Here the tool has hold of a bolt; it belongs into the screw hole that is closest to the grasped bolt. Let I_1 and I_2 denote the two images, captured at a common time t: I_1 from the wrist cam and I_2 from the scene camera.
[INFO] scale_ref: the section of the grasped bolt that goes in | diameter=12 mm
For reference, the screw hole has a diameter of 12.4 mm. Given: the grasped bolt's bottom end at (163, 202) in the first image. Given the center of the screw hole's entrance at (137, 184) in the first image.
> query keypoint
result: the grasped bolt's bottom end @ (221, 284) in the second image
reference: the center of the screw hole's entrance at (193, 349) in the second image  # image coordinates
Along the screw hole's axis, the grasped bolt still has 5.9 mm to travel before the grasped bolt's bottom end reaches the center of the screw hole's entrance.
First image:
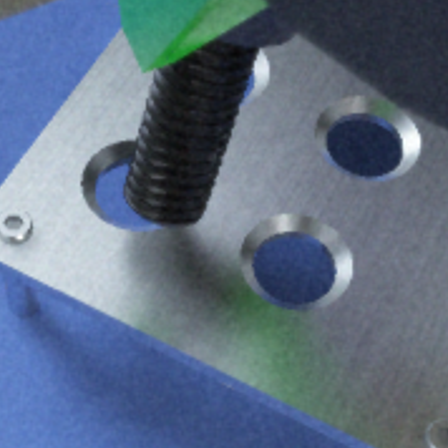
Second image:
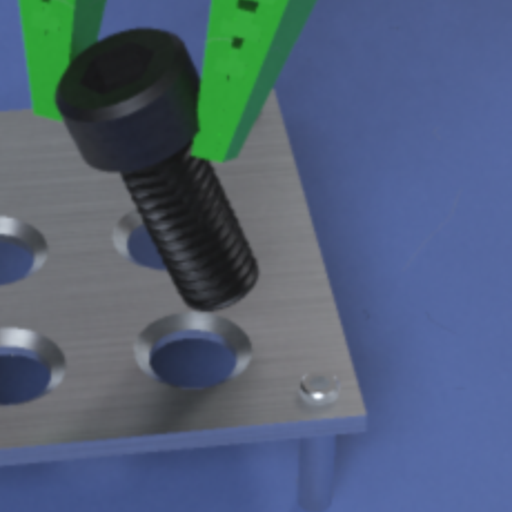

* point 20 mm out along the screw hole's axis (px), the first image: (142, 87)
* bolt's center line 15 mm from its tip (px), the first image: (192, 108)
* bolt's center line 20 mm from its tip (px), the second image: (169, 177)
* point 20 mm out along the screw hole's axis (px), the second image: (193, 235)
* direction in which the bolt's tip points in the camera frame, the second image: [0.36, 0.68, 0.64]
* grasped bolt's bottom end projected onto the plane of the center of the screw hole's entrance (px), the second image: (220, 316)
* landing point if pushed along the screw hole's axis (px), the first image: (161, 227)
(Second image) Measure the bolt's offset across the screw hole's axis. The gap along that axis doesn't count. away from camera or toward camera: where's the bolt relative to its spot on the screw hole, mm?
away from camera, 7.2 mm
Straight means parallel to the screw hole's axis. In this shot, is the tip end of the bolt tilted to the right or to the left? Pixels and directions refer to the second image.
It's tilted to the right.
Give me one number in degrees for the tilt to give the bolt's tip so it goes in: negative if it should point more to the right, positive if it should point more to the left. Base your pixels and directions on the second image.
+21°
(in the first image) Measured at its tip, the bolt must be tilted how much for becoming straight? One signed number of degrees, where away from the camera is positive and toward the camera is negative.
+18°
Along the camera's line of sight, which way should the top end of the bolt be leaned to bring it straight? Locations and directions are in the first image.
Toward the camera
